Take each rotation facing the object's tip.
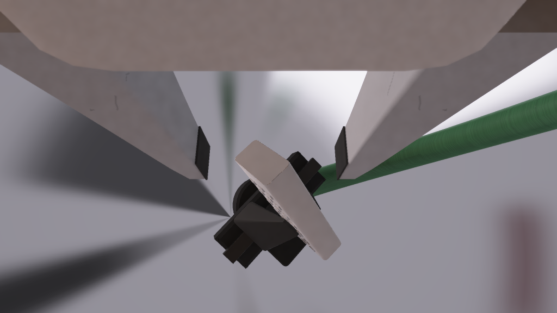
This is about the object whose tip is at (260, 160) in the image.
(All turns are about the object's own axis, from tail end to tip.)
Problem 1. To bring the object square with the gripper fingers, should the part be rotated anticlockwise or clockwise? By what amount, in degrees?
4° anticlockwise
